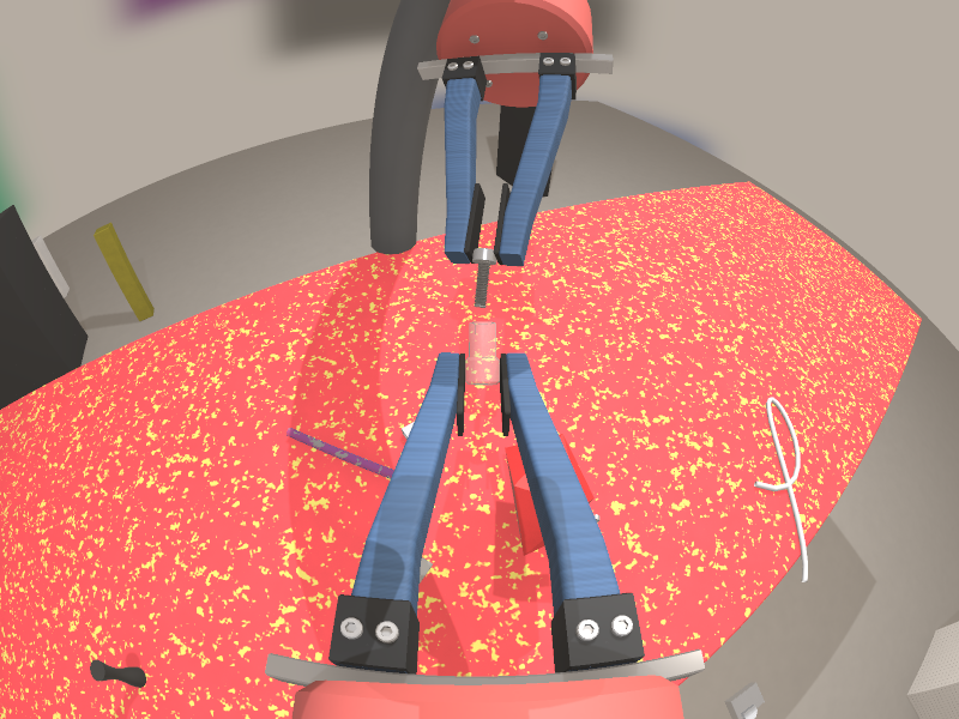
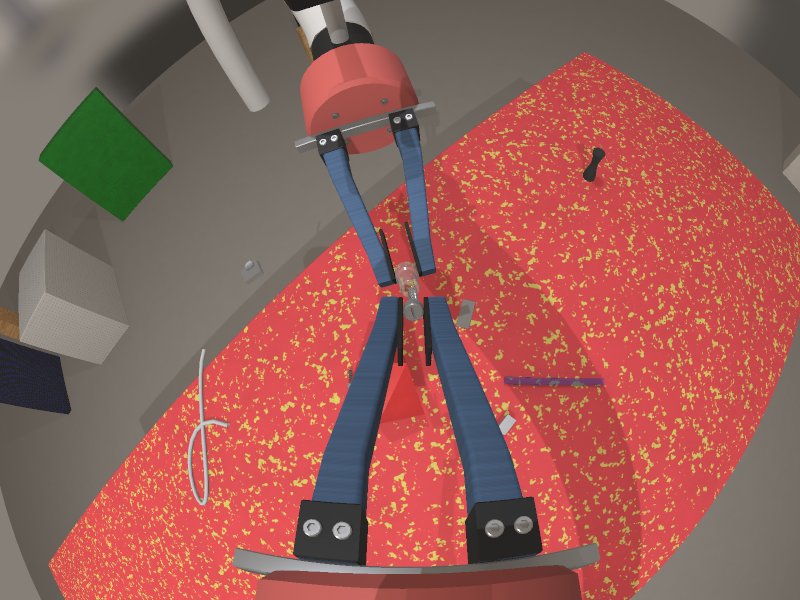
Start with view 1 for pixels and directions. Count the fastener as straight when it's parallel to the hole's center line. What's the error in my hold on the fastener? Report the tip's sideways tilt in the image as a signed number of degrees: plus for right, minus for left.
-5°
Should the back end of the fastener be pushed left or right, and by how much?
Left, 5°
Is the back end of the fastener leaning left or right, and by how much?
Right, 5°
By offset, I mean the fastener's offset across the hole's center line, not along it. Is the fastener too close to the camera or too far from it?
Too close
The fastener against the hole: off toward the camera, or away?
toward the camera
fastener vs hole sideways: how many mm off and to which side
1.1 mm, left
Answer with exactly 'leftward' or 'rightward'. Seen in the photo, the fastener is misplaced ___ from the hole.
leftward
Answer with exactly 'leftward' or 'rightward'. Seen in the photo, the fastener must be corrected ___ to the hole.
rightward
